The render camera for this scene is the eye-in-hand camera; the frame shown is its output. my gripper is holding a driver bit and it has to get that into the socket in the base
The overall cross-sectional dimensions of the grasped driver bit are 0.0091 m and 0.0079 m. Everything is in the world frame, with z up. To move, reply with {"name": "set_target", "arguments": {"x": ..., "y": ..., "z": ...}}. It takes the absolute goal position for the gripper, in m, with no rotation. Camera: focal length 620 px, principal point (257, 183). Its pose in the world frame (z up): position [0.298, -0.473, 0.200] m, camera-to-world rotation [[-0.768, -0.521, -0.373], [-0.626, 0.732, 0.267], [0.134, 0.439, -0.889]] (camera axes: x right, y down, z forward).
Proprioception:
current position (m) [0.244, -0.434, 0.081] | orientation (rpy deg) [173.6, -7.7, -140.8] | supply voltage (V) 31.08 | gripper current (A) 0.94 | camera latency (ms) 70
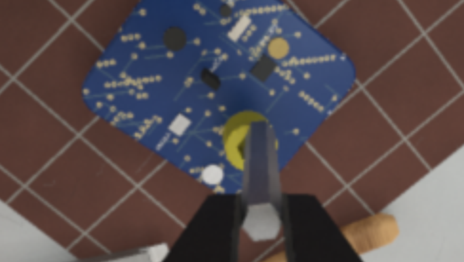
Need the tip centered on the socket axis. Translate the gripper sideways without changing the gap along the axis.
{"name": "set_target", "arguments": {"x": 0.241, "y": -0.427, "z": 0.081}}
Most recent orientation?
[173.6, -7.7, -140.8]
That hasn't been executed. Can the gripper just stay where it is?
{"name": "set_target", "arguments": {"x": 0.244, "y": -0.434, "z": 0.081}}
